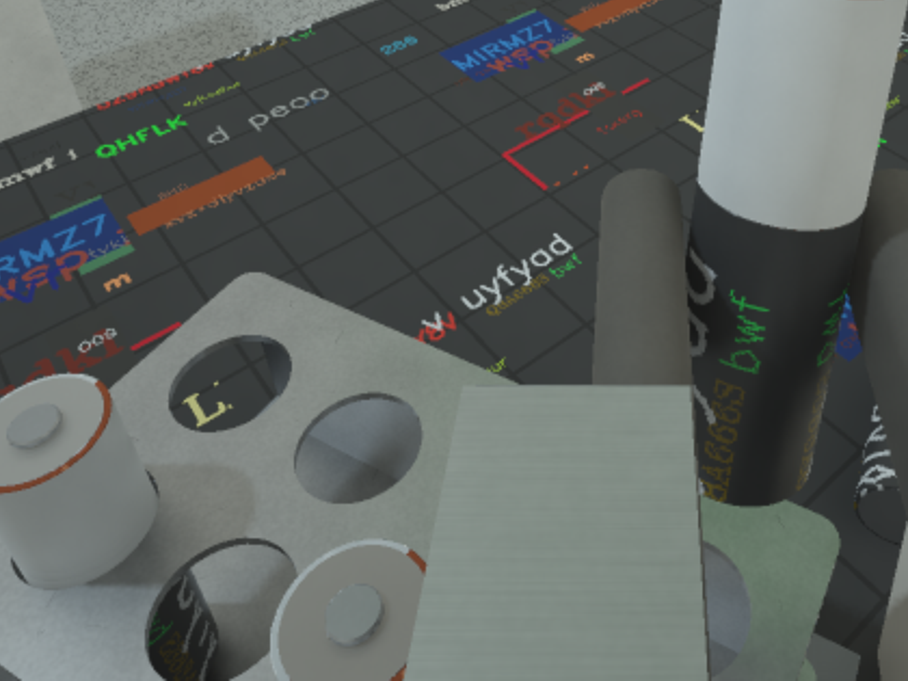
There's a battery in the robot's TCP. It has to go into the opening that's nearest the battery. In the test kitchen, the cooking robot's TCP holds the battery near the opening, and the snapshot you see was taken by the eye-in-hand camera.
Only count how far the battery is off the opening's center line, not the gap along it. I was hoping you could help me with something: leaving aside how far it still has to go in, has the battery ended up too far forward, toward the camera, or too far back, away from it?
back

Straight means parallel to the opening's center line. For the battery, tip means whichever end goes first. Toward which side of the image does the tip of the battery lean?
Left

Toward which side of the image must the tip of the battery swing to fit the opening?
Right

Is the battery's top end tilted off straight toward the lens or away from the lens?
Away from the lens, 13 degrees.
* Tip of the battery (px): (734, 449)
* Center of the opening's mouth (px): (678, 605)
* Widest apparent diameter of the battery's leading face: 153 px
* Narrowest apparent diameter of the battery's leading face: 107 px
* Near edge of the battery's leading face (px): (736, 508)
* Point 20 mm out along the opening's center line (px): (679, 530)
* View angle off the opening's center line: 28°
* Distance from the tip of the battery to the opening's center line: 8.8 mm
